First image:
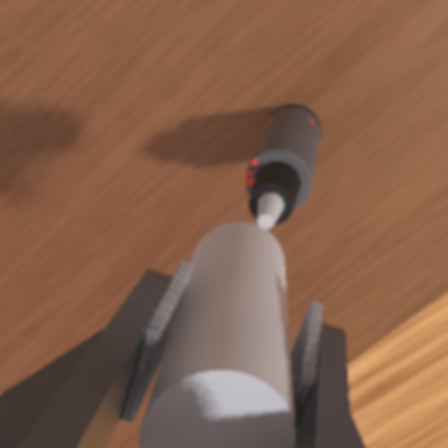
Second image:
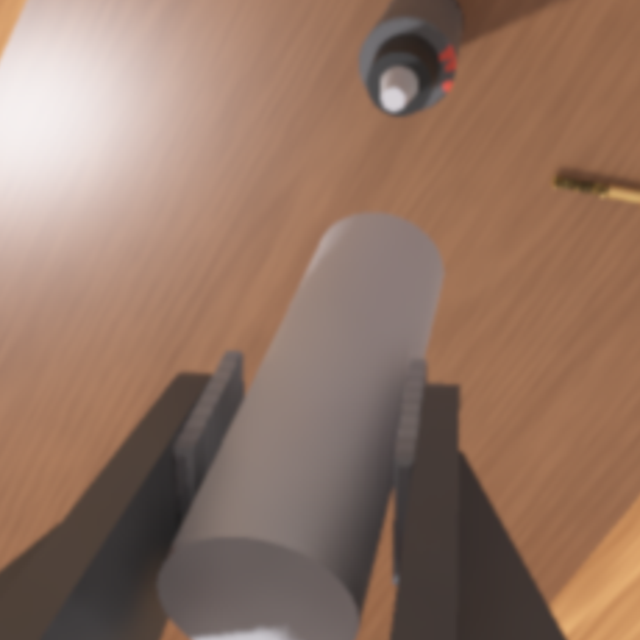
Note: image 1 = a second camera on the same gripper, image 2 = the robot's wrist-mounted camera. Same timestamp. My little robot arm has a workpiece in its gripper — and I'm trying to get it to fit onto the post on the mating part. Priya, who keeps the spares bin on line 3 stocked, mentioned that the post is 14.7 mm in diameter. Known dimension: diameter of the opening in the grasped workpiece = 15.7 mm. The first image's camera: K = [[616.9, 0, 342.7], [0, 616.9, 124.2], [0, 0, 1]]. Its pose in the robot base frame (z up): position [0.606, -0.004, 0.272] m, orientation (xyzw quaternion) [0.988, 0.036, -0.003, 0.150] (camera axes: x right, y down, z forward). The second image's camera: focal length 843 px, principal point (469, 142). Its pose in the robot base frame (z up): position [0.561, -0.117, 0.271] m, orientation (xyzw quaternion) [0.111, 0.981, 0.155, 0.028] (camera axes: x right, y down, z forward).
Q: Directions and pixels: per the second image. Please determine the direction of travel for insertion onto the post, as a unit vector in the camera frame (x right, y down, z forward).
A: [0.02, -0.31, 0.95]
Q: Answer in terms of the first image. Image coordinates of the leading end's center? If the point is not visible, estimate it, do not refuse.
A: (238, 264)
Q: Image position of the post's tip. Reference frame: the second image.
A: (393, 99)
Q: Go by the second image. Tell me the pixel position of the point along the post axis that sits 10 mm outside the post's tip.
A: (387, 114)
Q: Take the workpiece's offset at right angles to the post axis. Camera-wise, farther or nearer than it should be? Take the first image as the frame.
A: Nearer
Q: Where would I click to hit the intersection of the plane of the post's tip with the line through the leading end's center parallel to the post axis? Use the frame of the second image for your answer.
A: (408, 161)
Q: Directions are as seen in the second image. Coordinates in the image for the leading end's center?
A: (380, 265)
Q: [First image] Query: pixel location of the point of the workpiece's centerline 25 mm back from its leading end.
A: (231, 327)
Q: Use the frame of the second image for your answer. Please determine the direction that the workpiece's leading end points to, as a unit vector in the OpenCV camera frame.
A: [0.12, -0.45, 0.89]
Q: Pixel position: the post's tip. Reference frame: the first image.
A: (265, 221)
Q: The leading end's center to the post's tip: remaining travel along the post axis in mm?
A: 44.4 mm
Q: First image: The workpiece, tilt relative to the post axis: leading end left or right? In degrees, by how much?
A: 5 degrees left
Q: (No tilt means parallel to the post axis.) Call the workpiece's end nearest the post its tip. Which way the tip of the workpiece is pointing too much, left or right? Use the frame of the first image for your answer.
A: It points too much to the left.
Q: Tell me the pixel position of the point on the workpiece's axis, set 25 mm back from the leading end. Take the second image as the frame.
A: (335, 392)
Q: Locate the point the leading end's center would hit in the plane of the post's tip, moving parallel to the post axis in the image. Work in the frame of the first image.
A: (268, 179)
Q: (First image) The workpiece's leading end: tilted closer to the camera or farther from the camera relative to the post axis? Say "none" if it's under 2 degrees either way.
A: Farther
